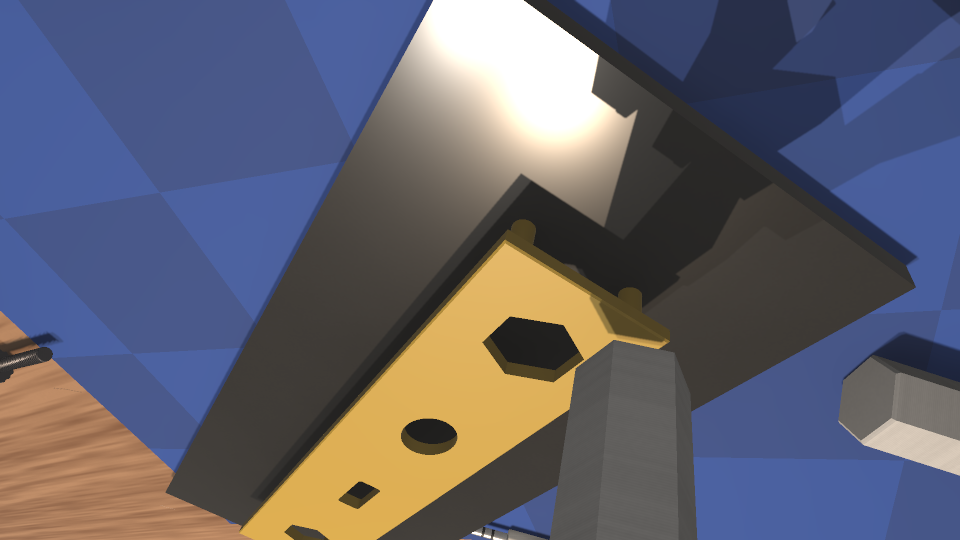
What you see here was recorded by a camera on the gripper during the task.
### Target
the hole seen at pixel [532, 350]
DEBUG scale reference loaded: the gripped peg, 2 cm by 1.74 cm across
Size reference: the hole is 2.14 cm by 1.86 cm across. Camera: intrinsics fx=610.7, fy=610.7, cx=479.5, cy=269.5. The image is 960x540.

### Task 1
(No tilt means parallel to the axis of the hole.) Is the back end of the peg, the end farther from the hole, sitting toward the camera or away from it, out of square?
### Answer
Toward the camera

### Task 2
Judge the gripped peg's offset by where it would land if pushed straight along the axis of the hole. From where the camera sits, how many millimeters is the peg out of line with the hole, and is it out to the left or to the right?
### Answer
19.2 mm, to the right

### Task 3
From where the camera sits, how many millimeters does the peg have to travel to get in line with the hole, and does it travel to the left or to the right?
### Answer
19.2 mm, to the left

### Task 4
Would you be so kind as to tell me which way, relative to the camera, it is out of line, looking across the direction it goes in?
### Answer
Toward the camera

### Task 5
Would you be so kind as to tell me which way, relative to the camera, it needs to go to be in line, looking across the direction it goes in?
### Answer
Away from the camera

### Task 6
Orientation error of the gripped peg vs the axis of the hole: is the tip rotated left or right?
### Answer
right

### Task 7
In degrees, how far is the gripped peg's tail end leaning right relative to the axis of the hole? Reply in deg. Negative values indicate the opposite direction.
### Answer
-2

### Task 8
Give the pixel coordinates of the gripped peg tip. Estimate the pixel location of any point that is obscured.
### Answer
(632, 378)

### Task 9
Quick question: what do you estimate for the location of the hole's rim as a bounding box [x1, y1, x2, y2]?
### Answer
[485, 317, 581, 381]

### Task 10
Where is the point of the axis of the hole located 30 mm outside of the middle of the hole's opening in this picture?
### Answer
(509, 482)

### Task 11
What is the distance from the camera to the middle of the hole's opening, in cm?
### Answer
12.9 cm

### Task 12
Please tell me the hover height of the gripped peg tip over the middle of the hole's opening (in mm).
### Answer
12.4 mm

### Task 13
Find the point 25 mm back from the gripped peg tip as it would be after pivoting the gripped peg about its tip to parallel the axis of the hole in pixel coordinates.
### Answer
(629, 512)

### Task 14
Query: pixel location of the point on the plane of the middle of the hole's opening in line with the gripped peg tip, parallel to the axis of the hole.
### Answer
(633, 326)
